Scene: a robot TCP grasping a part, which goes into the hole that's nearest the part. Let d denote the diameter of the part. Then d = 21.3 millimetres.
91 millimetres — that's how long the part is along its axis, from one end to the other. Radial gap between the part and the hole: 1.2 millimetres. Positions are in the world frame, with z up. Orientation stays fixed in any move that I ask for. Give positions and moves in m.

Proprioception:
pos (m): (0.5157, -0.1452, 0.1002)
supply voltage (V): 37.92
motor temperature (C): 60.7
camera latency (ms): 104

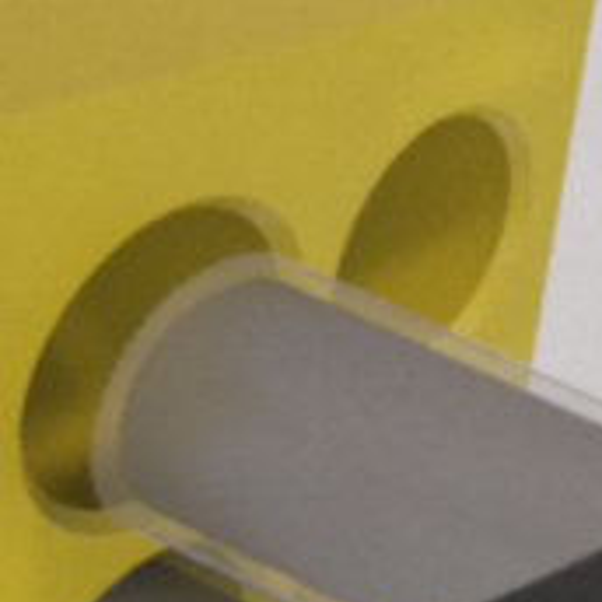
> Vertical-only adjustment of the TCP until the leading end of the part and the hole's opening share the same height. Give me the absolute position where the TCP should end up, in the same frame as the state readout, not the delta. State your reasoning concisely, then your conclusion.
Now at (0.5157, -0.1452, 0.1002)
Move by (0.0000, 0.0000, -0.0034)
x: 0.5157 + 0.0000 = 0.5157
y: -0.1452 + 0.0000 = -0.1452
z: 0.1002 - 0.0034 = 0.0968
Final answer: (0.5157, -0.1452, 0.0968)
